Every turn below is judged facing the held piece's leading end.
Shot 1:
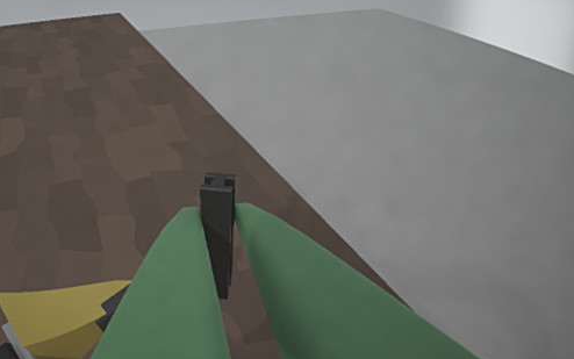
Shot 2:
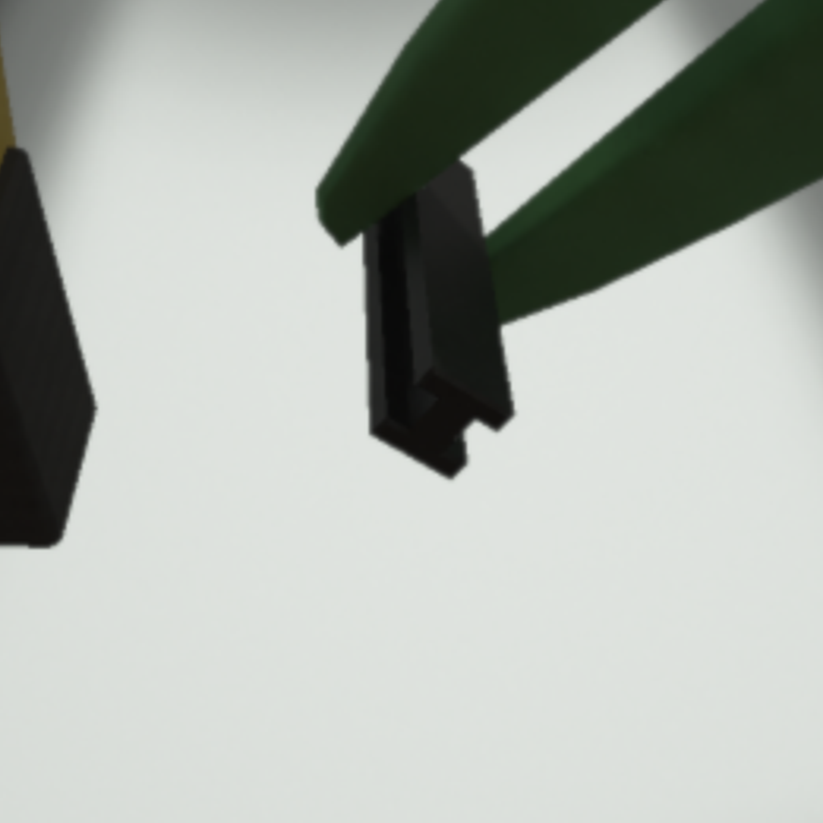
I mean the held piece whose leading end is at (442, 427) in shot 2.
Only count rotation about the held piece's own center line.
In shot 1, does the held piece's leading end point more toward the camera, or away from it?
away

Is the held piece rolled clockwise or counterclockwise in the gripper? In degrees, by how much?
counterclockwise, 17 deg
